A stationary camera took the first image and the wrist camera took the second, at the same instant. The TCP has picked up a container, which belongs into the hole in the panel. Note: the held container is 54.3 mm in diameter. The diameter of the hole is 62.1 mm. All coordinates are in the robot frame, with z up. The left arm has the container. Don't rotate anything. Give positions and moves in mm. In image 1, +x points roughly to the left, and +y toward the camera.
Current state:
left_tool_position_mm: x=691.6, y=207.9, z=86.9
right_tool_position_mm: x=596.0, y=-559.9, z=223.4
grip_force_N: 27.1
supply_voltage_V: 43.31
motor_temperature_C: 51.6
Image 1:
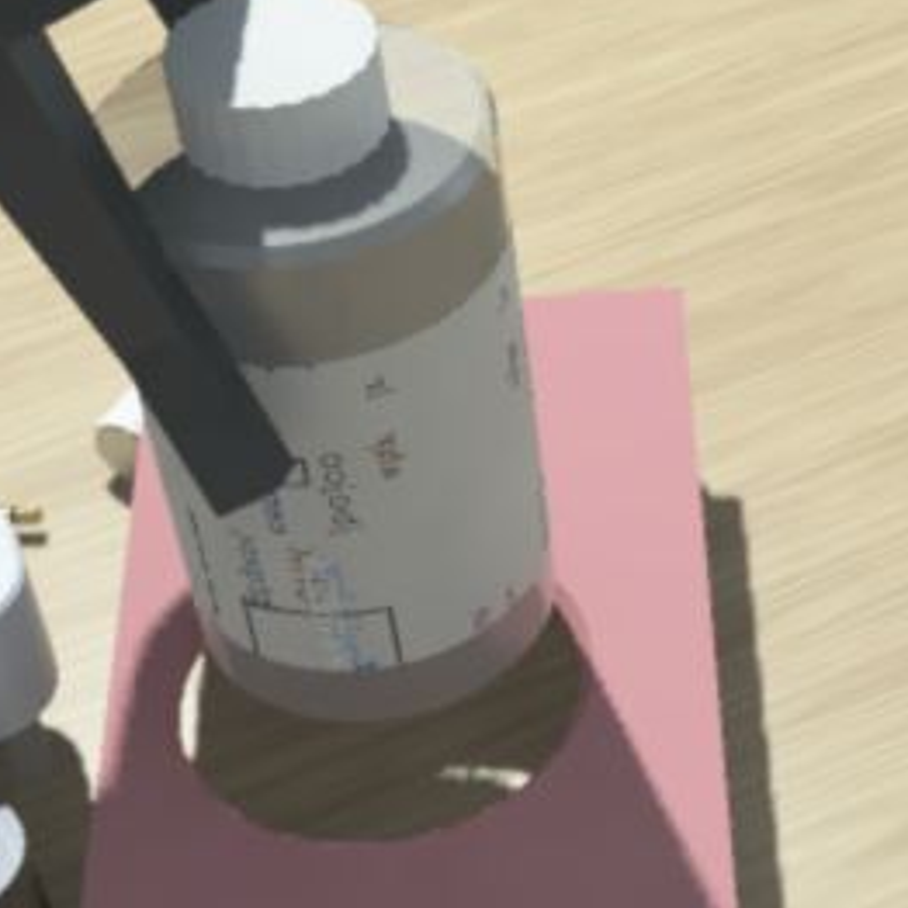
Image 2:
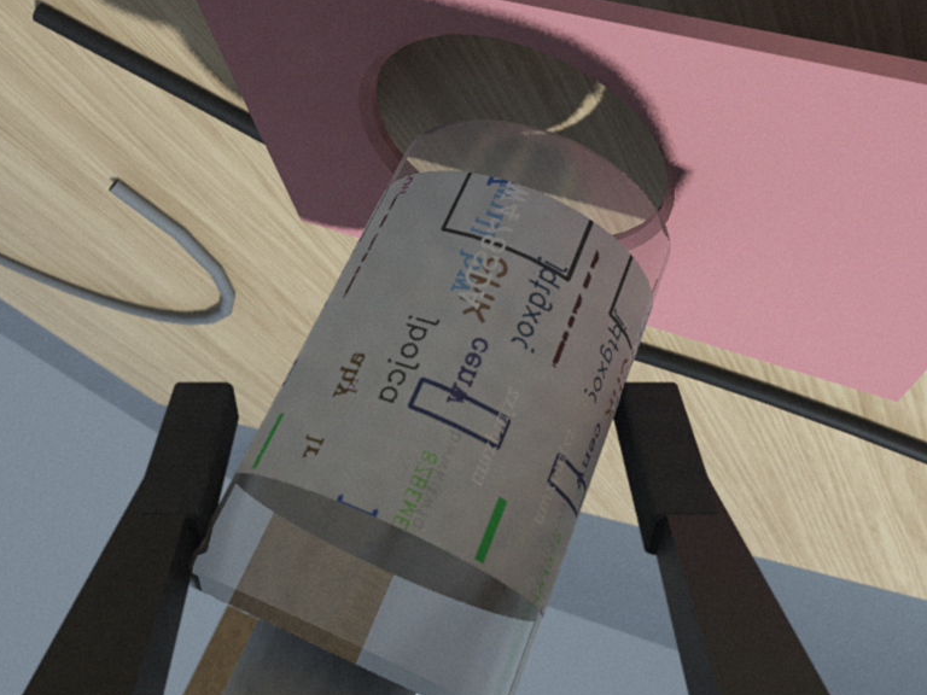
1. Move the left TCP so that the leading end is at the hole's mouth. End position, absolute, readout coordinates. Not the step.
x=692.9, y=216.2, z=78.3
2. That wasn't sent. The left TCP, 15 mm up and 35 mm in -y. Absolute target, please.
x=691.6, y=172.9, z=101.9
